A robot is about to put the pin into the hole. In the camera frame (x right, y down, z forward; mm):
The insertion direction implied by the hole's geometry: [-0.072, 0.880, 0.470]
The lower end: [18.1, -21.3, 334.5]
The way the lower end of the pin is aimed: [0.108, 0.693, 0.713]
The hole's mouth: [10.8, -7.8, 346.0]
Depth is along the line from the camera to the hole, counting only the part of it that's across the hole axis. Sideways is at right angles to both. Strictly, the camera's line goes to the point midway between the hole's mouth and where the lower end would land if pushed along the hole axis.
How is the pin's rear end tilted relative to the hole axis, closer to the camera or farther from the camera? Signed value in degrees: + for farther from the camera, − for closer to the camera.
-19
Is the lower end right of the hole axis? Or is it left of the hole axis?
Right
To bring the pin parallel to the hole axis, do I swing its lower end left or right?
Left
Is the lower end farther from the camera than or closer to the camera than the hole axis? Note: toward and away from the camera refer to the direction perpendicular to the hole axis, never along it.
Closer
